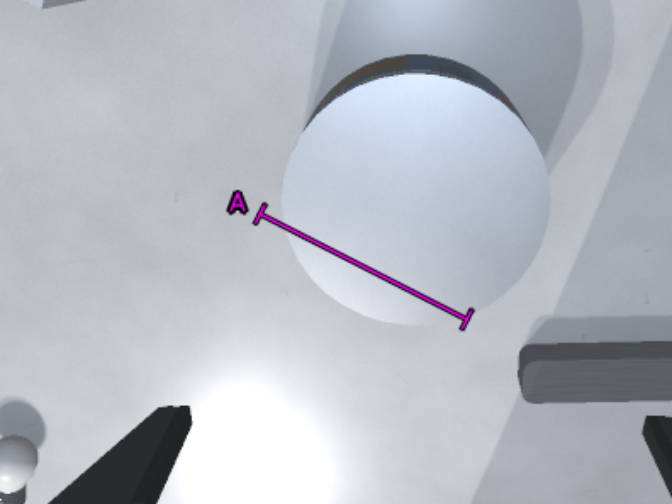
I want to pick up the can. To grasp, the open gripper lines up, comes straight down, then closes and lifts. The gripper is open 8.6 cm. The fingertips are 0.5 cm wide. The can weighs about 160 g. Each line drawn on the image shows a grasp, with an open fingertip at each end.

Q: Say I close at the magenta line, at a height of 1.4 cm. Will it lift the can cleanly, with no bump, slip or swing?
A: No
